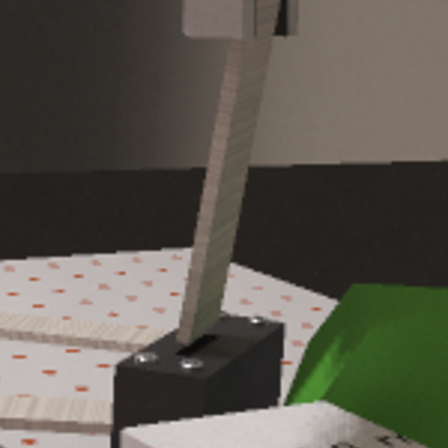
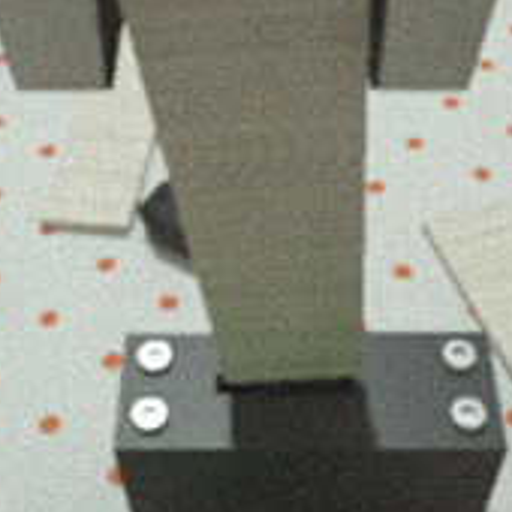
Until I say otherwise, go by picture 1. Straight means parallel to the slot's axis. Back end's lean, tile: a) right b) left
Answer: a
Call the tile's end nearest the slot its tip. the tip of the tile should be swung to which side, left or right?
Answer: right
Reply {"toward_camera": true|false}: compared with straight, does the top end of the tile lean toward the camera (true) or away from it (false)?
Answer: {"toward_camera": true}
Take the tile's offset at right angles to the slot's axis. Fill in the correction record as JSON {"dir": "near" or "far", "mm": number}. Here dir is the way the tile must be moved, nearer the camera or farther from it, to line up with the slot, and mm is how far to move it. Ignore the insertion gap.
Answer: {"dir": "near", "mm": 1.4}
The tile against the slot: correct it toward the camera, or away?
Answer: toward the camera
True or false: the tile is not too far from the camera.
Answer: False
